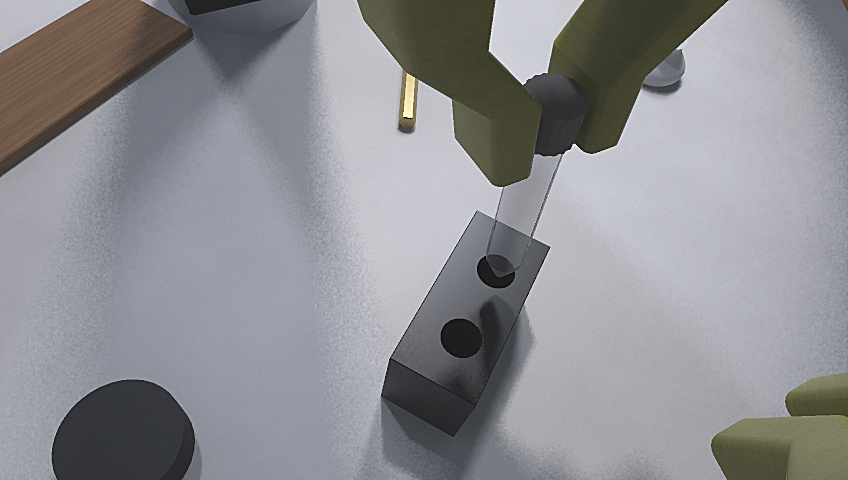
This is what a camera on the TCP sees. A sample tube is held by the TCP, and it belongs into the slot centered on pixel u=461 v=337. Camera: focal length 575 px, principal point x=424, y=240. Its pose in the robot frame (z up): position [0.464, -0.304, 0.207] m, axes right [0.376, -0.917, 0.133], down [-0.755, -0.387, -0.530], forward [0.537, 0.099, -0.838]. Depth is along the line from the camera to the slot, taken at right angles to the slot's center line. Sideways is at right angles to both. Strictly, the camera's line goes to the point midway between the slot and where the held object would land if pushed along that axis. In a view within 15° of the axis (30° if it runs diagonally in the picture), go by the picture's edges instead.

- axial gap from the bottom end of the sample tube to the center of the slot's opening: 8.2 mm
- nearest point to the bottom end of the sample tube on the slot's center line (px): x=466, y=326
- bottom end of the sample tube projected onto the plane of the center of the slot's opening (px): x=493, y=285

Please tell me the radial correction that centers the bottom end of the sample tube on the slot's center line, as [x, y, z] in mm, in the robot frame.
[-20.8, 3.1, 0.0]

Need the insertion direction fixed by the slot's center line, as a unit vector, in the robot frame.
[0.00, 0.00, -1.00]

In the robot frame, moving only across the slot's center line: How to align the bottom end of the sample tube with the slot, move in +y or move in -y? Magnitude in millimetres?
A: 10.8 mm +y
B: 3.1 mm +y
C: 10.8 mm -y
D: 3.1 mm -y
B

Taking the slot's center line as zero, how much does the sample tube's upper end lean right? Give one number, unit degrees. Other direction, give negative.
-4.8

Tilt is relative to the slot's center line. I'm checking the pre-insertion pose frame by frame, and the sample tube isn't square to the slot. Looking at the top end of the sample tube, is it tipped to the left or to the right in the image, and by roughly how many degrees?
To the left, about 4.8°
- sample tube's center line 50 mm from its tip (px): x=533, y=164

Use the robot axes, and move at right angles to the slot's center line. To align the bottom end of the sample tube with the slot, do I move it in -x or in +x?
-x

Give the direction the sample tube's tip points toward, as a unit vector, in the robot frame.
[0.01, -0.09, -1.00]
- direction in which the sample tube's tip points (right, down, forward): [-0.05, 0.55, 0.83]
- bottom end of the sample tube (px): x=499, y=273

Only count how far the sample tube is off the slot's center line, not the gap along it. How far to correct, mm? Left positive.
1.6 mm

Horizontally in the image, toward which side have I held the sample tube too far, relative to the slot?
The right.

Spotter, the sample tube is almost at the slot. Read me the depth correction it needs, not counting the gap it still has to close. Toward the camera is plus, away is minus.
+20.9 mm
